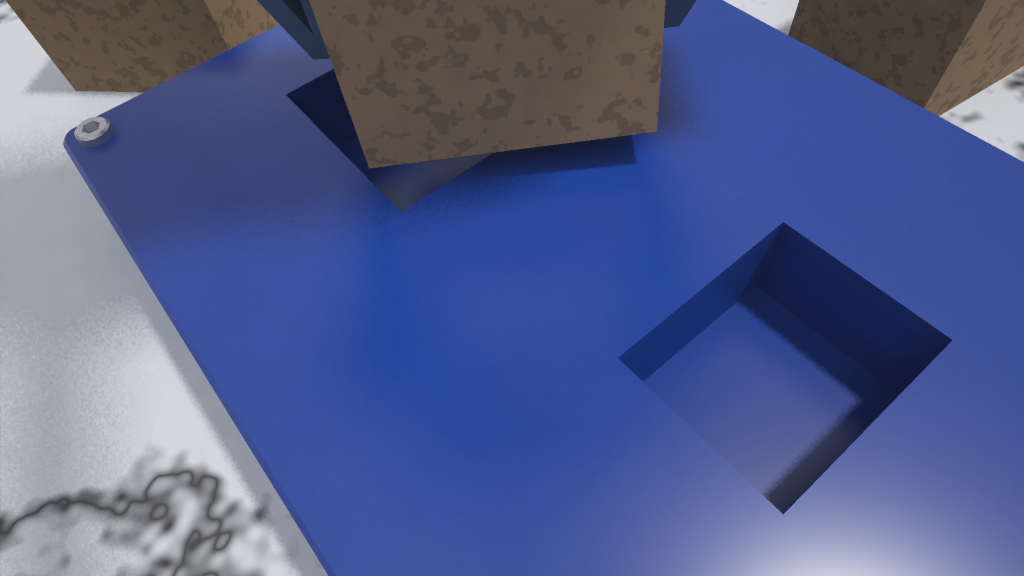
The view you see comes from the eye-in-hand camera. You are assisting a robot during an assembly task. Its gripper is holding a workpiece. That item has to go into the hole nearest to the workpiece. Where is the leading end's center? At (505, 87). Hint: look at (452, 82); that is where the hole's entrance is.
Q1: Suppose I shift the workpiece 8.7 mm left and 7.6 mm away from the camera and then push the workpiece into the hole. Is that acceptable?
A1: Not yet. Swing the workpiece's upper end 7° toward the camera, pivoting on its leading end. Twist it 36° counterclockwise, as seen from its upper end. Then make that move, and push it straight in.
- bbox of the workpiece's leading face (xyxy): [369, 19, 656, 168]
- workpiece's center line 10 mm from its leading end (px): (497, 29)
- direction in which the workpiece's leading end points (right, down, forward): [0.11, 0.63, 0.76]
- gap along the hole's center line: 3.7 mm
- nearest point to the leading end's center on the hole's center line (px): (448, 64)
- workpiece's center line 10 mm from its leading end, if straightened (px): (500, 33)
